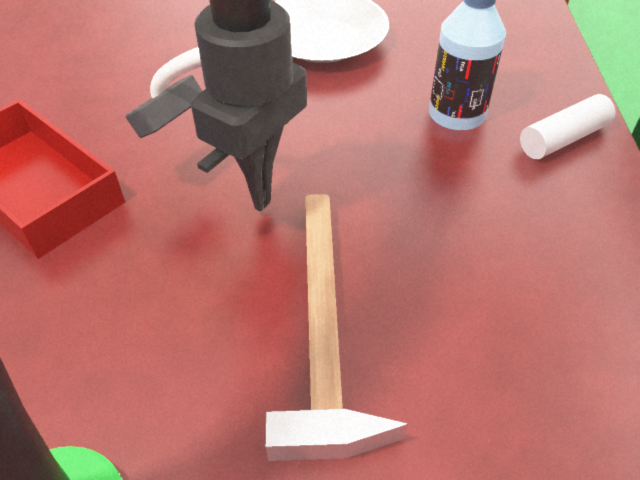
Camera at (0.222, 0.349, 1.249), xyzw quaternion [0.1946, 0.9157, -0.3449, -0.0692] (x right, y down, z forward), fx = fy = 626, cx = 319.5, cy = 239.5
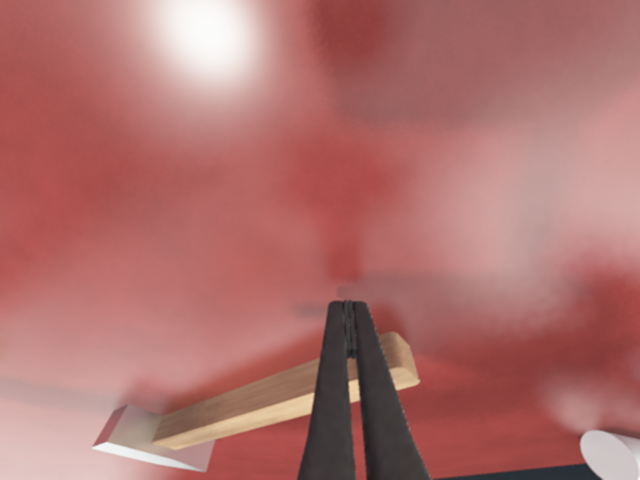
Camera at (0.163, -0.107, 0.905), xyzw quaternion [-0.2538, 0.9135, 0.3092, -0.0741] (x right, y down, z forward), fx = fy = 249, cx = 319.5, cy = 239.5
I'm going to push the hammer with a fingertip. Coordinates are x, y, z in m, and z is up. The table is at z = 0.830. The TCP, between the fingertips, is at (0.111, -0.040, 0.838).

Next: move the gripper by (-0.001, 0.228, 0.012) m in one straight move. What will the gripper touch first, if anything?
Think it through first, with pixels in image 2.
Path of the gripper's tip: (347, 305) to (198, 460)
Height above the table: 0.008 m to 0.020 m
After 0.085 m, a finger hits the hammer at (277, 404).
Answer: The hammer

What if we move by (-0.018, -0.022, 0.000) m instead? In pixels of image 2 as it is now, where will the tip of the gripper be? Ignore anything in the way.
(416, 290)

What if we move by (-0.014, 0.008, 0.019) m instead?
(367, 367)
